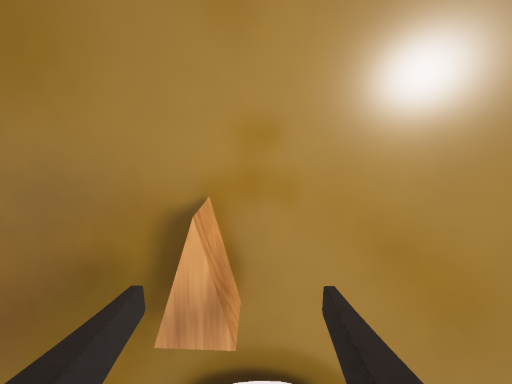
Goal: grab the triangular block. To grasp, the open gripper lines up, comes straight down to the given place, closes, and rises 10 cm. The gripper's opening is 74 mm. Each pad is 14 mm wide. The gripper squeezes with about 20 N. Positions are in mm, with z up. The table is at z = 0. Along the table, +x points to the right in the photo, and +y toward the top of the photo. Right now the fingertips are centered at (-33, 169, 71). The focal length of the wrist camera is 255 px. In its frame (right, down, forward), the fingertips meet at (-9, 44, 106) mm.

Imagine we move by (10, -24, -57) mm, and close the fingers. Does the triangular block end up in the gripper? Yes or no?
No

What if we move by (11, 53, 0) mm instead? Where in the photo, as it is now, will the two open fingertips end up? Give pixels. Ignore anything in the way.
(161, 171) and (361, 171)

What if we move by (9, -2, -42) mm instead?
(191, 256) and (319, 256)

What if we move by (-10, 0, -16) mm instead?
(138, 277) and (294, 278)

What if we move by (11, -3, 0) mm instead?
(170, 304) and (348, 305)
